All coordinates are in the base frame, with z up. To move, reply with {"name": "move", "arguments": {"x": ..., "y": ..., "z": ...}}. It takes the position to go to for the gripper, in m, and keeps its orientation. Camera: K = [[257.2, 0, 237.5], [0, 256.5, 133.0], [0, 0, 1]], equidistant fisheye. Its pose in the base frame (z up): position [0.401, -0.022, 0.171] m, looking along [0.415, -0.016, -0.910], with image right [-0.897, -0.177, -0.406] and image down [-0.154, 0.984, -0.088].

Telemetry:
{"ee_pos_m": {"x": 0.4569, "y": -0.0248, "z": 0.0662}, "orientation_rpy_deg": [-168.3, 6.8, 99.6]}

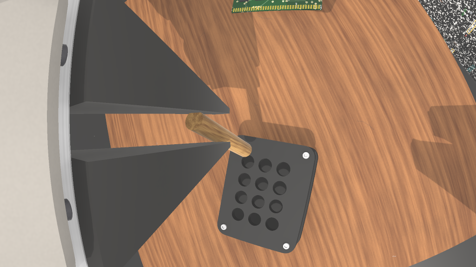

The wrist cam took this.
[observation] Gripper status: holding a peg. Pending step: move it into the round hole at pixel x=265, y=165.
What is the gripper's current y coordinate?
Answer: -0.0248

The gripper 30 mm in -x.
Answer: {"name": "move", "arguments": {"x": 0.4269, "y": -0.0248, "z": 0.0662}}

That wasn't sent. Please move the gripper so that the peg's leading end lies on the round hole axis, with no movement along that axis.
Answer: {"name": "move", "arguments": {"x": 0.4474, "y": -0.0171, "z": 0.0662}}
